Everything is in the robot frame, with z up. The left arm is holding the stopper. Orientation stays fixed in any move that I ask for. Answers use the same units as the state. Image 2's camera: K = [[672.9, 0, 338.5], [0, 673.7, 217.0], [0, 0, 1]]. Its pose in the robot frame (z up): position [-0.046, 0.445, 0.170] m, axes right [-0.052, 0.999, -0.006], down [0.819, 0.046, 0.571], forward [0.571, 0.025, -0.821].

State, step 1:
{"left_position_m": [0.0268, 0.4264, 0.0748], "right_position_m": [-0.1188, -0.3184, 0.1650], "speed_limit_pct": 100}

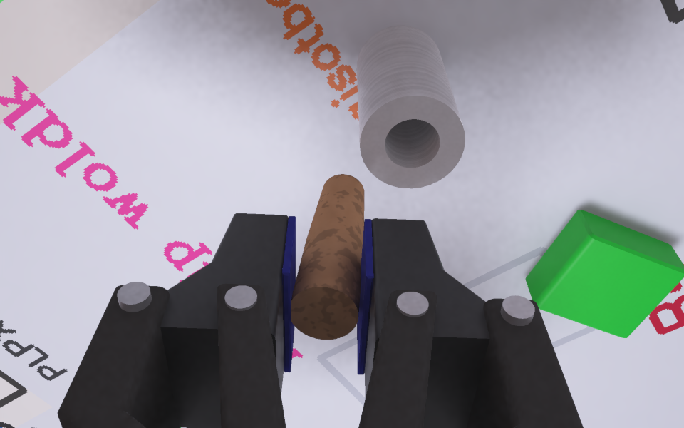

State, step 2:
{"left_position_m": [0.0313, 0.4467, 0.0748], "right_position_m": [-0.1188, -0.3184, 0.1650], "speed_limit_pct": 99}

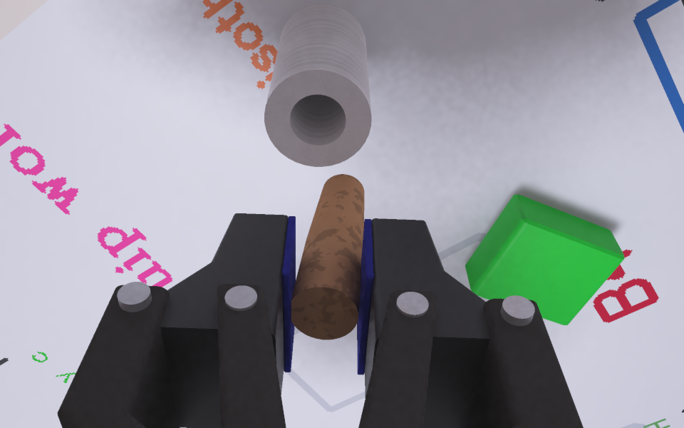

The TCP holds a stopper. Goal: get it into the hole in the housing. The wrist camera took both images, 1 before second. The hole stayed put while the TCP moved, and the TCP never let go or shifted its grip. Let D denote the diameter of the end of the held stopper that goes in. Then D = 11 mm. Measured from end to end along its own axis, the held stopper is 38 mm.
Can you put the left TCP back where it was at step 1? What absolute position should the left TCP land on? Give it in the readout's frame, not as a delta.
[0.0268, 0.4264, 0.0748]

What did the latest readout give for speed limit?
99%
